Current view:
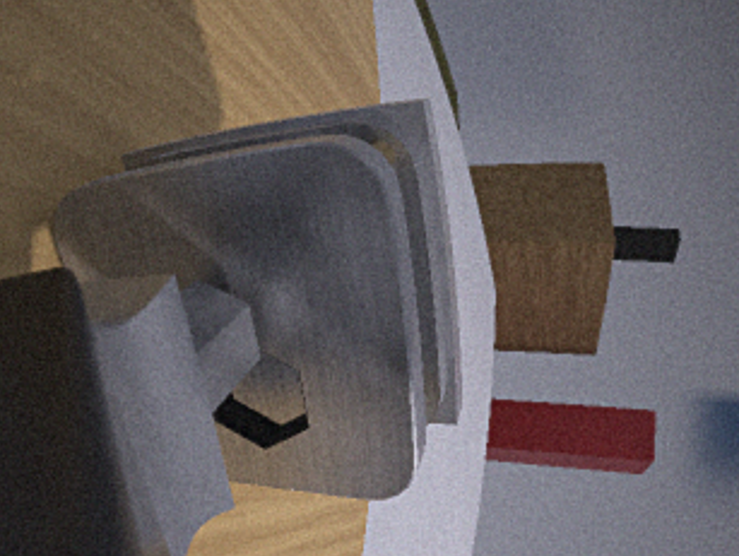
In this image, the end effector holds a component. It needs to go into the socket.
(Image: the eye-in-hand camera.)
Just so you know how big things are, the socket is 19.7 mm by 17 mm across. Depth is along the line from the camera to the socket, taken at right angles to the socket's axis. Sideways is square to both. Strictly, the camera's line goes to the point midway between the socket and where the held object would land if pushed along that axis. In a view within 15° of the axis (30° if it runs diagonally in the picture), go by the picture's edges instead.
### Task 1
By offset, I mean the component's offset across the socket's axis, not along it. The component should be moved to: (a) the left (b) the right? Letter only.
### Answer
b

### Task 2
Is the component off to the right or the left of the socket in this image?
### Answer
The left

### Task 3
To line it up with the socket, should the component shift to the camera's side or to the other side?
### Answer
the other side

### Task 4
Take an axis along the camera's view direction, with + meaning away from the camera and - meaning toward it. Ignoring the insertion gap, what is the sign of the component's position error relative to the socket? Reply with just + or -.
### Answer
-

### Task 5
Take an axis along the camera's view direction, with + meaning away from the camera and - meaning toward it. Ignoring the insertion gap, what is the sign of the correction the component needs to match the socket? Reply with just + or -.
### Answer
+
